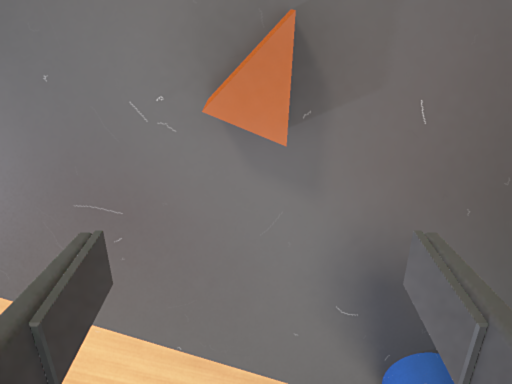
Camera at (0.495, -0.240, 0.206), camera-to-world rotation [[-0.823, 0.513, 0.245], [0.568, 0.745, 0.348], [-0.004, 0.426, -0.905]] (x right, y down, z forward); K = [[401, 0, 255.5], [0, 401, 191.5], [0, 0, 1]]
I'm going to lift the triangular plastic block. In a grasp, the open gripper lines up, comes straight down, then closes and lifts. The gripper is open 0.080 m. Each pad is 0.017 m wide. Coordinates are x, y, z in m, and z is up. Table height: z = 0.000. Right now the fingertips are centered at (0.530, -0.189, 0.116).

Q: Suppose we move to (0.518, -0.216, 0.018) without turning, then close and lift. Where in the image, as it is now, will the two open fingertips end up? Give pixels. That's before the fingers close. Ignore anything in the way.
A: (159, 83) and (333, 83)

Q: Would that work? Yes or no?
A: Yes

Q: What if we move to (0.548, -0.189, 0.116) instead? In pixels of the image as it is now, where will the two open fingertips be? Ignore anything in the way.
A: (60, 288) and (346, 289)

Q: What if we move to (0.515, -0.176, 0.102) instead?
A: (189, 238) and (453, 238)

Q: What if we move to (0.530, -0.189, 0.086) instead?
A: (139, 206) and (377, 206)

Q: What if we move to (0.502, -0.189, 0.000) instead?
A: (223, 102) and (380, 102)

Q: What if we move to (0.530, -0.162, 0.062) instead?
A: (198, 227) and (391, 227)

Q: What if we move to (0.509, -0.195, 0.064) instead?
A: (185, 138) and (403, 138)
